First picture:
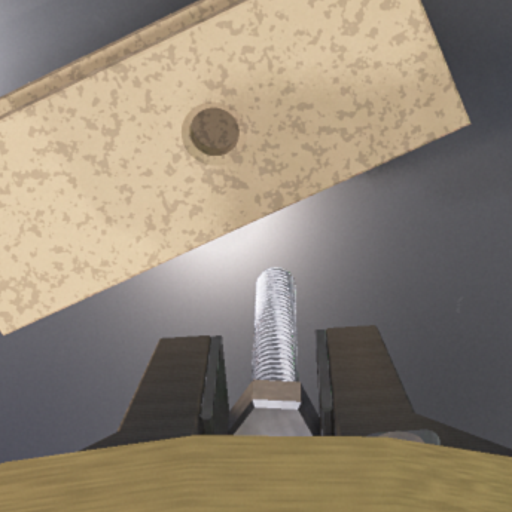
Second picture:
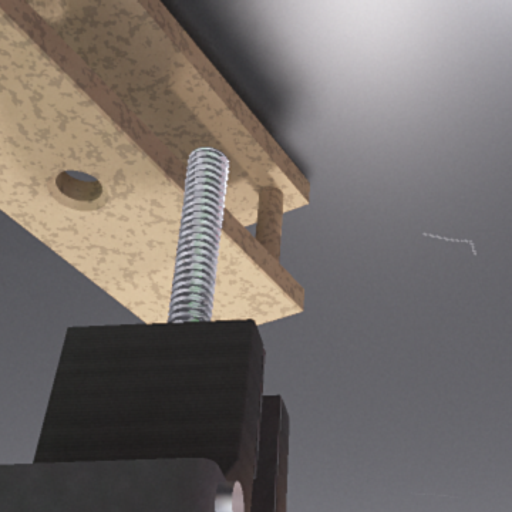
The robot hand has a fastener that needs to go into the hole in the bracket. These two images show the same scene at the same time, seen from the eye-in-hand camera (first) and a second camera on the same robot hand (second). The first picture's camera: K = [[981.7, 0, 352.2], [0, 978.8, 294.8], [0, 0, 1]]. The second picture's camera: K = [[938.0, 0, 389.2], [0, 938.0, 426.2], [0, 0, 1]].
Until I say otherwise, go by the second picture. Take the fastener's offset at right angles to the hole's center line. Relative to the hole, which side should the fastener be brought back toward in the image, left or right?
Left
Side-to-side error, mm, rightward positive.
18.3 mm
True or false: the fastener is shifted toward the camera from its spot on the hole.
True
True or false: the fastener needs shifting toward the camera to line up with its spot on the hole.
False
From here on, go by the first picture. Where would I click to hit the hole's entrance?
[214, 134]
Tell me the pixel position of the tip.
[276, 283]
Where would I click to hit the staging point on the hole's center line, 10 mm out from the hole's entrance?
[209, 153]
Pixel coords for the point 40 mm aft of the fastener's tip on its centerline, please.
[274, 421]
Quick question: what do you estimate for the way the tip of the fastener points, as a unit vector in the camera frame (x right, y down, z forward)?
[-0.07, -0.41, 0.91]
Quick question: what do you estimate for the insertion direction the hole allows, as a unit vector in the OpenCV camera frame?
[-0.07, -0.41, 0.91]
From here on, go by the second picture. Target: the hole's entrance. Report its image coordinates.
[78, 191]
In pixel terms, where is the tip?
[208, 159]
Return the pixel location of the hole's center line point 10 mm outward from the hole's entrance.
[67, 240]
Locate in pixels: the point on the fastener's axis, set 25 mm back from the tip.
[192, 296]
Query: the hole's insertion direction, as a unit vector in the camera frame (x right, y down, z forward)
[0.00, -0.88, 0.47]
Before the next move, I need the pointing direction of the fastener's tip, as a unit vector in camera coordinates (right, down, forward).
[0.00, -0.88, 0.47]
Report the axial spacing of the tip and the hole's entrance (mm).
2.2 mm
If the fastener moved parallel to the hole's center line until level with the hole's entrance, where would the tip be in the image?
[210, 148]
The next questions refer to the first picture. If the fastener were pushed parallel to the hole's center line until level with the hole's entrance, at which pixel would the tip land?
[276, 277]
